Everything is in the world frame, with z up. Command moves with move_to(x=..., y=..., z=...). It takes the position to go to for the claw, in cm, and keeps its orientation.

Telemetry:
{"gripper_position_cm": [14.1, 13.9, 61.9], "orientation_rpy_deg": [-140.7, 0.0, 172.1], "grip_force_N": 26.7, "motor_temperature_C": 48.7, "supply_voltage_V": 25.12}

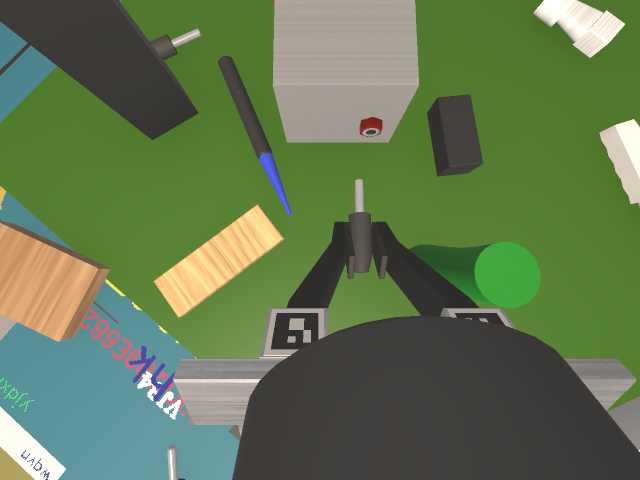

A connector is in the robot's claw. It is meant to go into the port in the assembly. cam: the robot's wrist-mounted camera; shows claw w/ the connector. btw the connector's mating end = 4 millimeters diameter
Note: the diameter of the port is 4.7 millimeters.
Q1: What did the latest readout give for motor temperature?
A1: 48.7 C

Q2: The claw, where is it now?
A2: [14.1, 13.9, 61.9]
